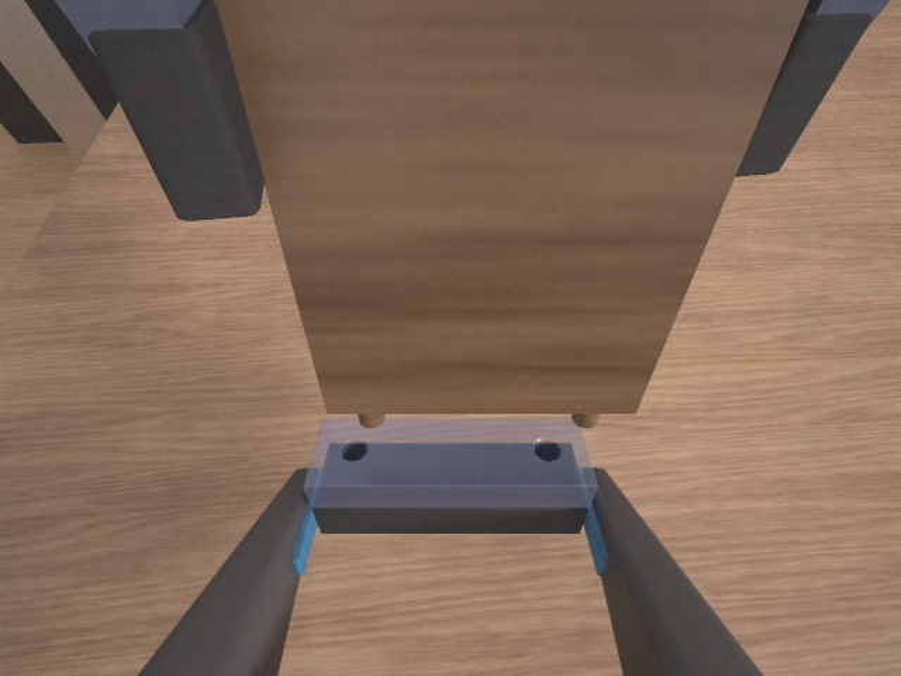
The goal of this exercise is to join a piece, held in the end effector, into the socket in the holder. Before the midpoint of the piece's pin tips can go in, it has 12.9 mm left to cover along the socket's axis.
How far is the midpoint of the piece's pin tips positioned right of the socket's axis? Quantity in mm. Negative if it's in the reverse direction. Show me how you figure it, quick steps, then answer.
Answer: Leading end at (478, 419), socket at (450, 449)
Gap along the axis ≈ 12.9 mm
Pushed straight in, it lands at (476, 454)
Its miss has a component of 25.7 px right
Scale that way ≈ 4.15 px/mm
Offset = 25.7 / 4.15 = 6.2 mm
Final answer: +6.2
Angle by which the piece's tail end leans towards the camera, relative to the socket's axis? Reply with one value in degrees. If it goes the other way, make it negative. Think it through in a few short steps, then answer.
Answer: Leading end at (478, 419)
50 mm back along its center line: (492, 202)
If it were straight, that would be at (491, 202)
The difference has a component of 0.0 px away from the camera
At about 2.81 px/mm, that's 0.0 / 2.81 = 0.0 mm
Its tail end leans asin(0.0 / 50) = 0° that way
Final answer: 0
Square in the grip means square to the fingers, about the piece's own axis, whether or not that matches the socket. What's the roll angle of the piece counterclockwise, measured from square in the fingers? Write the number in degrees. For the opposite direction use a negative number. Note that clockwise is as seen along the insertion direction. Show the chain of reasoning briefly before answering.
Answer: Across its leading end, its midline runs from (359, 419) to (596, 419)
Square in the fingers, that would run from (358, 438) to (588, 402)
So it's rolled about 11° clockwise
Final answer: -11
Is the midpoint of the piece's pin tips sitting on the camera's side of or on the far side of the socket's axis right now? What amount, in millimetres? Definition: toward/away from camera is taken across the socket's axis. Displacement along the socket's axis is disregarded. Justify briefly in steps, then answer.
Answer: Leading end at (478, 419), socket at (450, 449)
Gap along the axis ≈ 12.9 mm
Pushed straight in, it lands at (476, 454)
Its miss has a component of 3.9 px towards the camera
Scale that way ≈ 3.5 px/mm
Offset = 3.9 / 3.5 = 1.1 mm
Final answer: camera's side, 1.1 mm
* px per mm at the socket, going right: 4.1
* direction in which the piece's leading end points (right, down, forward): [0.00, 0.76, 0.65]
